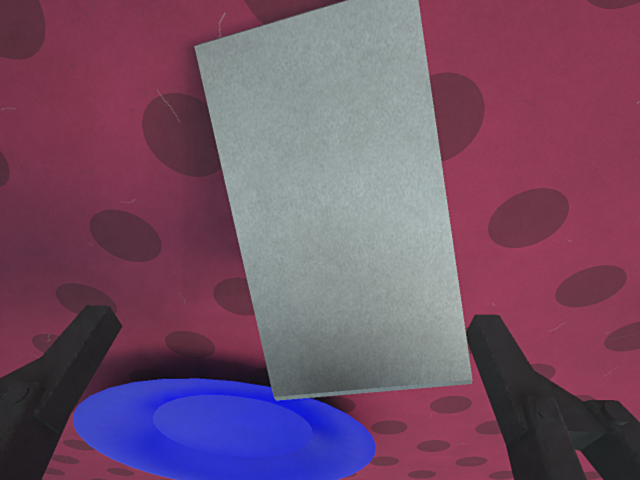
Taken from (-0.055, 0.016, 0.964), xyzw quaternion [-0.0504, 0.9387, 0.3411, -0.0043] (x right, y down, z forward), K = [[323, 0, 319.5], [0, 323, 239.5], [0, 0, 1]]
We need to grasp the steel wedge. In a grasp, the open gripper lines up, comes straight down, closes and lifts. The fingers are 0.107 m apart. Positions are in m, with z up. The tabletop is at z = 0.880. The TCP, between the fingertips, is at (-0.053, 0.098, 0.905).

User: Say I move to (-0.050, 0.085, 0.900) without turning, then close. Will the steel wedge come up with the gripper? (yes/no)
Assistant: yes

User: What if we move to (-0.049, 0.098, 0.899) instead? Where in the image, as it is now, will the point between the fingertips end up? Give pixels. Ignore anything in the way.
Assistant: (280, 303)

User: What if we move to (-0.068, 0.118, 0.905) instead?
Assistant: (331, 358)
